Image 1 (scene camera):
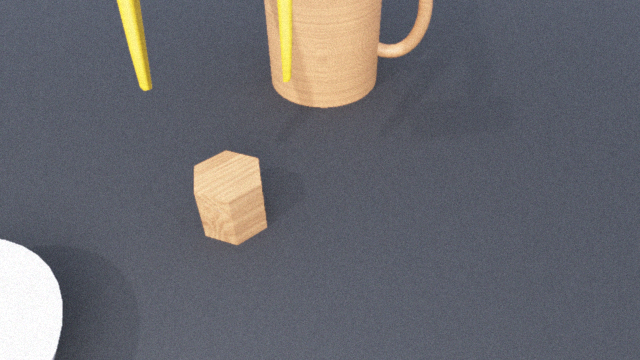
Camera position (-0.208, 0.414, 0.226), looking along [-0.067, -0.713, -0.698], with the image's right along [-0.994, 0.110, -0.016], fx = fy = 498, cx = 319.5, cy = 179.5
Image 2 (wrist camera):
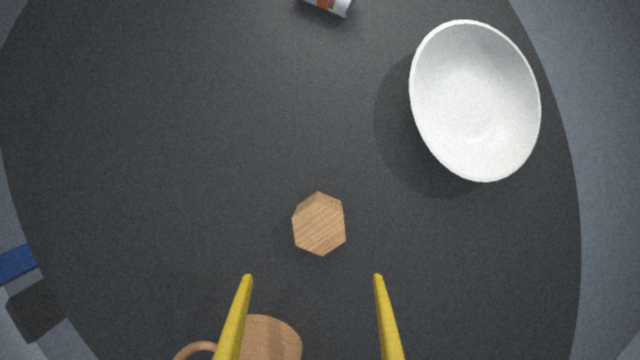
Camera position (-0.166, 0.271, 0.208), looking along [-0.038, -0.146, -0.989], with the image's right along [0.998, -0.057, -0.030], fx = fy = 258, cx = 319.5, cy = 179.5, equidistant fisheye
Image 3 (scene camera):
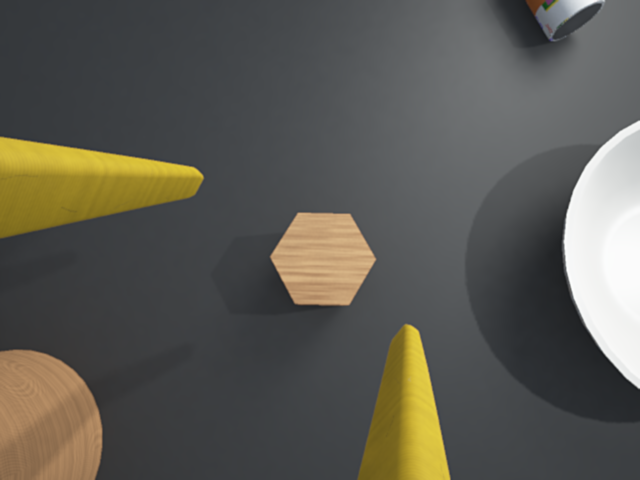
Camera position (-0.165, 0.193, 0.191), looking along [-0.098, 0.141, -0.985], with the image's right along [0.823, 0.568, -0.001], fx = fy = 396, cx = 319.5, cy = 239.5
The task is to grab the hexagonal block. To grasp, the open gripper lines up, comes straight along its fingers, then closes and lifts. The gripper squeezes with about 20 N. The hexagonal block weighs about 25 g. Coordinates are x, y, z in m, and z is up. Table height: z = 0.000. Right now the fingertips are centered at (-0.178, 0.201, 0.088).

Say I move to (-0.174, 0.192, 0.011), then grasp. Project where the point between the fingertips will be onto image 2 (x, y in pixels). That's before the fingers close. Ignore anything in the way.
(322, 240)

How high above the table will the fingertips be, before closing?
0.011 m

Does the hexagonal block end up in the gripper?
No

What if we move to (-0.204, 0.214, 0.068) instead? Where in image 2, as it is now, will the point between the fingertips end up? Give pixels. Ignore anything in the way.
(268, 242)

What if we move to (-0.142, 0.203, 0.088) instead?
(379, 271)
